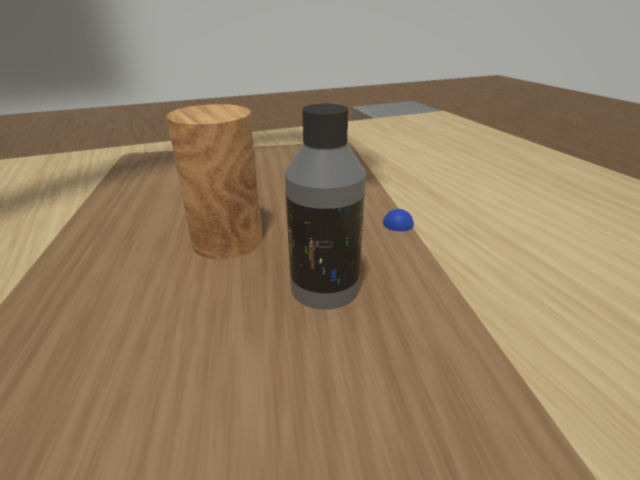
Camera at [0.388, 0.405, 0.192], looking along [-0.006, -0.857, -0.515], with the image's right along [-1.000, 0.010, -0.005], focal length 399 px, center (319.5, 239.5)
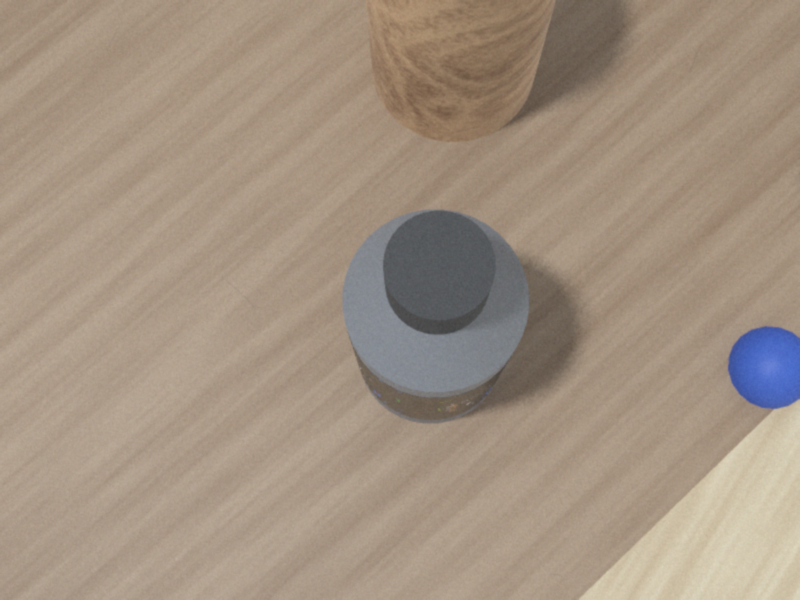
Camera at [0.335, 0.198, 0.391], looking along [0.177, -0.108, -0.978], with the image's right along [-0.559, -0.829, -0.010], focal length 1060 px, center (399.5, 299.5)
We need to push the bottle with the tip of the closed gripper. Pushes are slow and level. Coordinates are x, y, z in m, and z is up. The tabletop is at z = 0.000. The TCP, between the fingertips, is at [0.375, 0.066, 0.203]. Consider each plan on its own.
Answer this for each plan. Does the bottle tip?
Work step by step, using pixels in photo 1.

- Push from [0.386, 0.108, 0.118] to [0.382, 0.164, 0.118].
Center of mass: [325, 222]
Path: [319, 118] to [327, 141]
The push is 0.118 m up, and the edge of the base is 0.027 m past the center of mass.
Tipping takes table friction over about 0.2, and most tables have more.
Answer: Yes.

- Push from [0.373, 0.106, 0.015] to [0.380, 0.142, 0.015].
Center of mass: [325, 222]
Path: [334, 237] to [328, 260]
The push is 0.015 m up, and the edge of the base is 0.027 m past the center of mass.
Tipping takes table friction over about 1.8, and most tables have less.
Answer: No.

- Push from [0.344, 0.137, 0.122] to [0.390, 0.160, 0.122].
Center of mass: [325, 222]
Path: [381, 122] to [313, 132]
The push is 0.122 m up, and the edge of the base is 0.027 m past the center of mass.
Tipping takes table friction over about 0.2, and most tables have more.
Answer: Yes.

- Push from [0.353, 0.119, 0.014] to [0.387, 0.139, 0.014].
Center of mass: [325, 222]
Path: [359, 245] to [319, 258]
The push is 0.014 m up, and the edge of the base is 0.027 m past the center of mass.
Tipping takes table friction over about 1.9, and most tables have less.
Answer: No.

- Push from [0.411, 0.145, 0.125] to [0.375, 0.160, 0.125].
Center of mass: [325, 222]
Path: [281, 121] to [338, 127]
The push is 0.125 m up, and the edge of the base is 0.027 m past the center of mass.
Tipping takes table friction over about 0.2, and most tables have more.
Answer: Yes.
